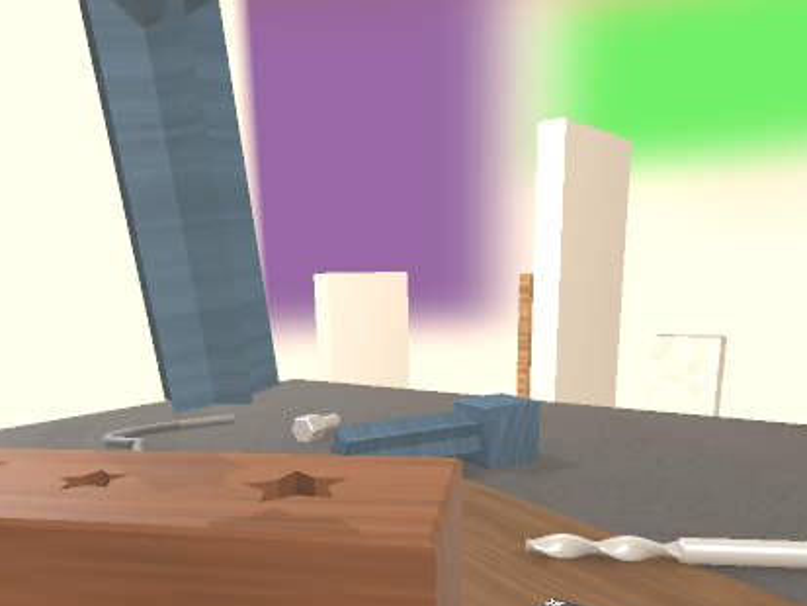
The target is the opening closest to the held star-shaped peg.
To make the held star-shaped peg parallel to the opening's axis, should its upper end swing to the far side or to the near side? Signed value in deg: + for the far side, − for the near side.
3.9
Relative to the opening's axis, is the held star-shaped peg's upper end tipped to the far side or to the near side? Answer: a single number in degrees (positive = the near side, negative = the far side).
3.9
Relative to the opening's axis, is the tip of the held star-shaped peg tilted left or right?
Right
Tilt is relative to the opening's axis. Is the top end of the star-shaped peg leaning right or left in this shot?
Left.
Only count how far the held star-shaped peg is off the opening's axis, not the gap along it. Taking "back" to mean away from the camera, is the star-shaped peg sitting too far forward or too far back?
too far forward
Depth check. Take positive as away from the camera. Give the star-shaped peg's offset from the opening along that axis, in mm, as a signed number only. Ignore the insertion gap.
-7
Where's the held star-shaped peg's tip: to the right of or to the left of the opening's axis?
Left
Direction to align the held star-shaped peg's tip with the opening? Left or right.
Right
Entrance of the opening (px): (296, 485)
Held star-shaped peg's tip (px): (220, 396)
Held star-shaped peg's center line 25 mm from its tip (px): (198, 279)
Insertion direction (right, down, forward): [0.04, 0.96, 0.26]
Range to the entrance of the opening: 16.6 cm
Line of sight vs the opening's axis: 73.7°
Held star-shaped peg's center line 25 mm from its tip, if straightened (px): (209, 278)
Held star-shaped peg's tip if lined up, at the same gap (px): (290, 387)
